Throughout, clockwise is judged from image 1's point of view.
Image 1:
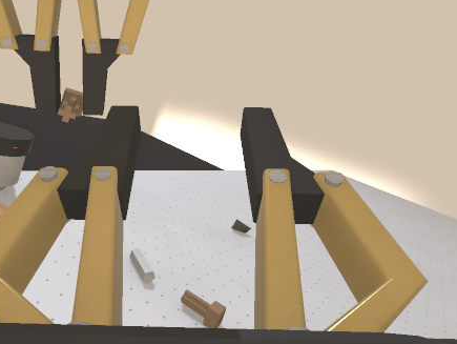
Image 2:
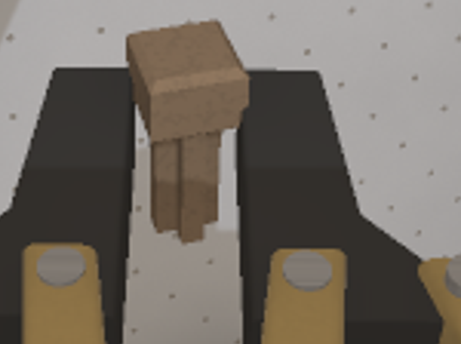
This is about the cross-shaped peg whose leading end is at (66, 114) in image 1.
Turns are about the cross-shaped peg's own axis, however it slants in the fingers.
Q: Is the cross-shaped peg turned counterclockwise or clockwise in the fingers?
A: Clockwise

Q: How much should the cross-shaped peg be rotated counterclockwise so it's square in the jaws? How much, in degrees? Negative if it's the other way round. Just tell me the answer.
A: 16.3

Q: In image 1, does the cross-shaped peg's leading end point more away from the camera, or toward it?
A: Toward
